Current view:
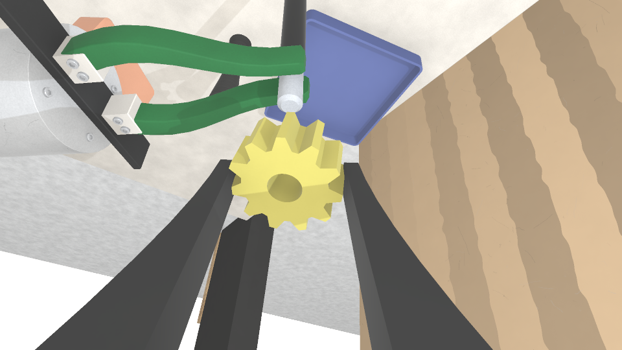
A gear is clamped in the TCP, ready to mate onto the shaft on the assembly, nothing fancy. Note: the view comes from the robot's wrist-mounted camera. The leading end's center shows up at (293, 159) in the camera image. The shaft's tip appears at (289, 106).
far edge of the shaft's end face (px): (289, 113)
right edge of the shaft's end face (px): (298, 107)
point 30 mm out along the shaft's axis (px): (287, 154)
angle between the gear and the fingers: 13°
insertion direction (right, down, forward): [0.01, -0.82, 0.57]
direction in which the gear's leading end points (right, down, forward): [0.13, -0.58, 0.80]
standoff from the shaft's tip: 32.0 mm

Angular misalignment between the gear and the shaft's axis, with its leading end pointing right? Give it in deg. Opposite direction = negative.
9

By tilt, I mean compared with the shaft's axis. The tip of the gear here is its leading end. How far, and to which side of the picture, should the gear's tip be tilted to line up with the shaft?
9° to the left

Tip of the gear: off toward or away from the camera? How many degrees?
Away, 18°

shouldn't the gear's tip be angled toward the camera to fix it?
yes

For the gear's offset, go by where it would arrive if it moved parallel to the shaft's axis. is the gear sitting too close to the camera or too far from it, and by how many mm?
too far from the camera, 1.1 mm

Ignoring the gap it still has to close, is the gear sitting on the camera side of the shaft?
No
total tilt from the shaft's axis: 20°
